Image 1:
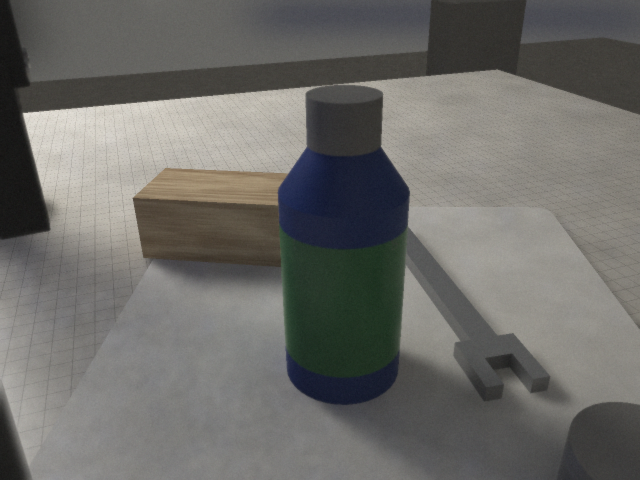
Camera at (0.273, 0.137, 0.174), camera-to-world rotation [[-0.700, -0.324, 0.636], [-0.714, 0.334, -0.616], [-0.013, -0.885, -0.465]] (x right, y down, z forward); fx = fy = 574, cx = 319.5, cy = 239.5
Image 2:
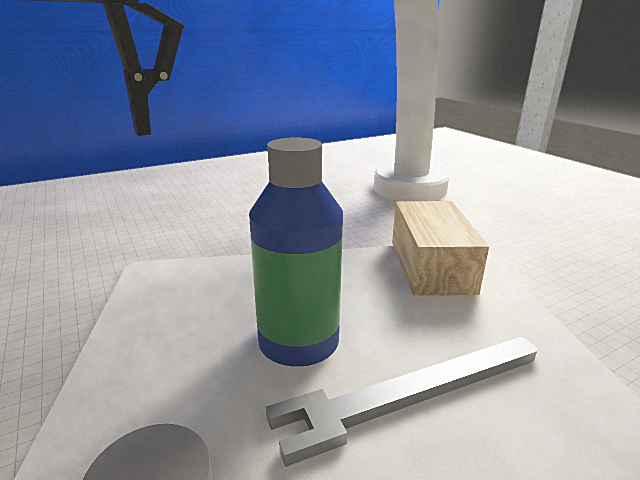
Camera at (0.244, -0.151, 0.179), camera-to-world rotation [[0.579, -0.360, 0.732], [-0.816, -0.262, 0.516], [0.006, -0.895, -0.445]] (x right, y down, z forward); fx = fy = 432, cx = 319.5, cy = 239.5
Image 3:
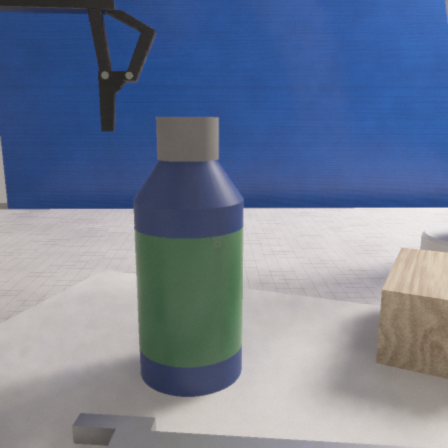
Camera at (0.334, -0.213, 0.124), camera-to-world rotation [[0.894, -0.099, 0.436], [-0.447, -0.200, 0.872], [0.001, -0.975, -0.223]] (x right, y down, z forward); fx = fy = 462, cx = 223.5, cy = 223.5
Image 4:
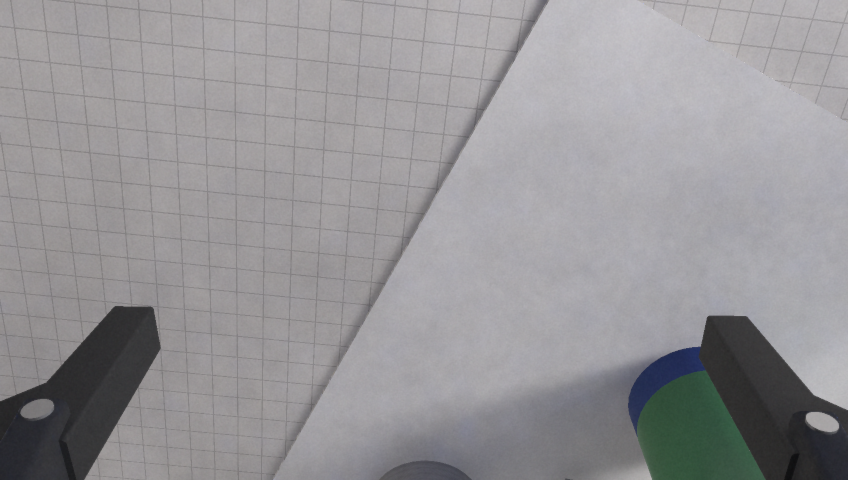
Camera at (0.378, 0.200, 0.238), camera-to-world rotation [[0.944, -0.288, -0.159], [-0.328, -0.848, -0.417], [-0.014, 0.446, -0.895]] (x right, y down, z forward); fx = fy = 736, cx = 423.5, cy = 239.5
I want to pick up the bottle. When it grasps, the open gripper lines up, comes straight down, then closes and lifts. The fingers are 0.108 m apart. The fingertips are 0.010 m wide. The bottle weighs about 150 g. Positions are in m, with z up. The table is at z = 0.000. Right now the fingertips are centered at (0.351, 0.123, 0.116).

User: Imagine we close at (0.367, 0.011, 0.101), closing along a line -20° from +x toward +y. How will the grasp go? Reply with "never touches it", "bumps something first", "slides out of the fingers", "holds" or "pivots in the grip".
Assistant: bumps something first
